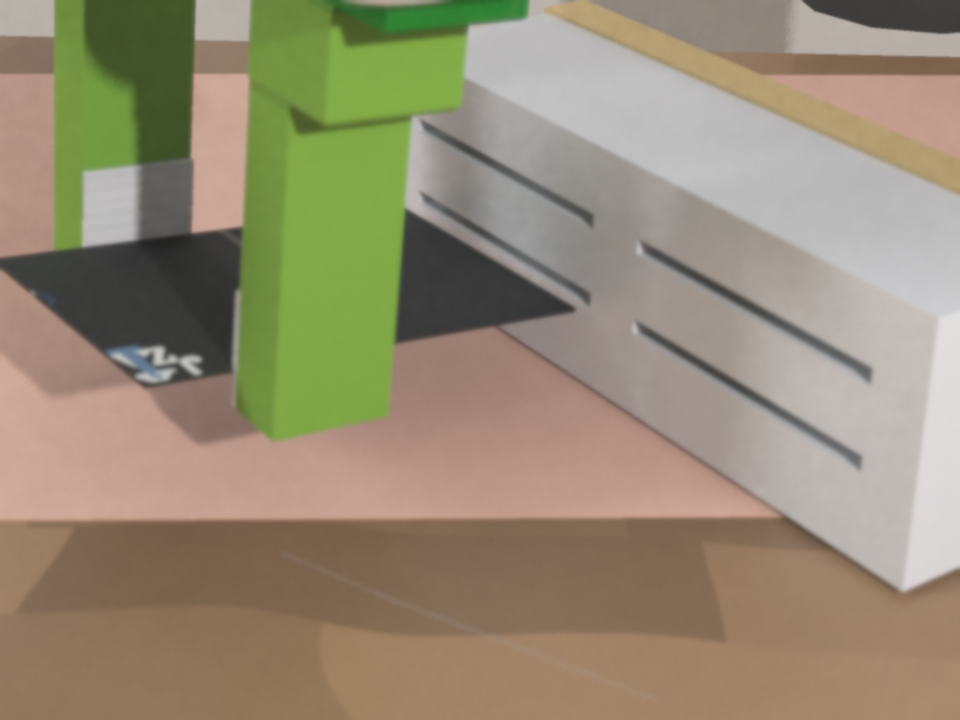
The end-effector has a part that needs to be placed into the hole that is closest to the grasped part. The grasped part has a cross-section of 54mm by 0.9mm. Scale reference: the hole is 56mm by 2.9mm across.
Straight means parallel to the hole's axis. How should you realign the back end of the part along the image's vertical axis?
Tilt it down

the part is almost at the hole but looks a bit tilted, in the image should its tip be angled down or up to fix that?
its tip should be angled up.

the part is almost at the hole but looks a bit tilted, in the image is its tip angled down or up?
its tip is angled down.

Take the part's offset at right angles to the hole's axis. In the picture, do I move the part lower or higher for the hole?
Move it higher in the picture.

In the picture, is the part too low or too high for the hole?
It's too low in the picture.

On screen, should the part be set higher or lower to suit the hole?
higher

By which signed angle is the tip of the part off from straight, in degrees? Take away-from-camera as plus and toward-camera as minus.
+6°

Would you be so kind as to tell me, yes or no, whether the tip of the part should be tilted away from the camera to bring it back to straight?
No

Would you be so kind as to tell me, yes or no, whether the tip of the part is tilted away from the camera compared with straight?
Yes
